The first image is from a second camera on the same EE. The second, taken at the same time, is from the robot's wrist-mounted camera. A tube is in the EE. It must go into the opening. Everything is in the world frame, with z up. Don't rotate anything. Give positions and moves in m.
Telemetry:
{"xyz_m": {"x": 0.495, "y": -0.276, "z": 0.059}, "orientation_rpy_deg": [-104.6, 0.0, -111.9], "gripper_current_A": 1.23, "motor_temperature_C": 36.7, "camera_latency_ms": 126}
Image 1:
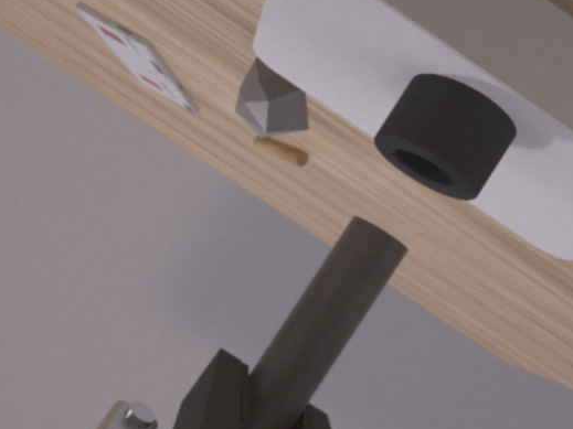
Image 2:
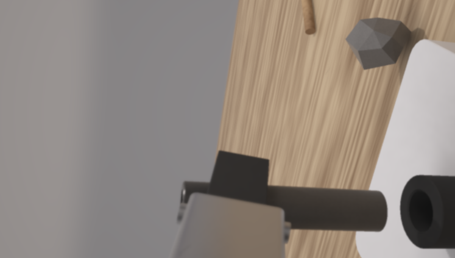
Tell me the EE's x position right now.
0.495
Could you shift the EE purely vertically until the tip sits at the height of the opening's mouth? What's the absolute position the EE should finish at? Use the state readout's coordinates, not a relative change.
{"x": 0.495, "y": -0.276, "z": 0.041}
